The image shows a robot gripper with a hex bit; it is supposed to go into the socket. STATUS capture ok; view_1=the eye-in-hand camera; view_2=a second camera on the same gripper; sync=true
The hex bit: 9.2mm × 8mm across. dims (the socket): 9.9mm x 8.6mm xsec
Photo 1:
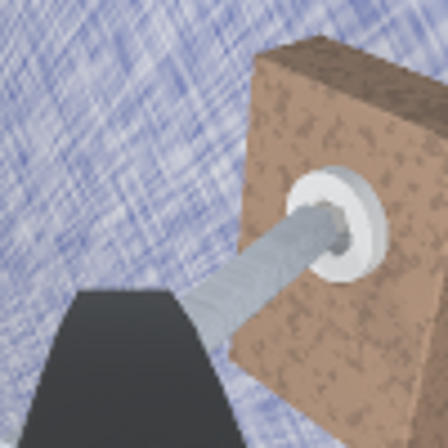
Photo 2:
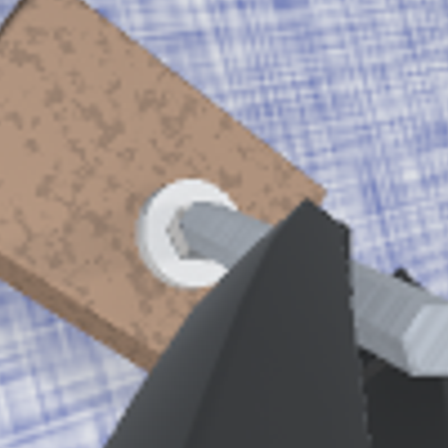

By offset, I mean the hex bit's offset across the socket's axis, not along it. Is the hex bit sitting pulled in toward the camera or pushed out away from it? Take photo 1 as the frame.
Pushed out away from the camera, 1.2 mm.

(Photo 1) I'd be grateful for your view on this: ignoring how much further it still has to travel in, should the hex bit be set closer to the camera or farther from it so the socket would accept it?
closer

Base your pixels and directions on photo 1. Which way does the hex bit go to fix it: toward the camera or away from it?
Toward the camera, 1.2 mm.

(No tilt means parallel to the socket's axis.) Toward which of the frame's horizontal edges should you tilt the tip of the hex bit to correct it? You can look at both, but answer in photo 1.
Toward the bottom edge

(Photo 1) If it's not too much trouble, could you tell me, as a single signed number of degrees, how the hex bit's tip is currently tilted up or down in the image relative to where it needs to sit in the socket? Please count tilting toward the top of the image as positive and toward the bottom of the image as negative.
+9°

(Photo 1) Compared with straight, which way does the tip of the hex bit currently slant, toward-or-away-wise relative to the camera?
Away from the camera

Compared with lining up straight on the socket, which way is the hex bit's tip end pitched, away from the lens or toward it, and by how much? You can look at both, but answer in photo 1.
Away from the lens, 16°

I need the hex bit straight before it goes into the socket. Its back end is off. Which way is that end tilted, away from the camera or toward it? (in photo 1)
Toward the camera.
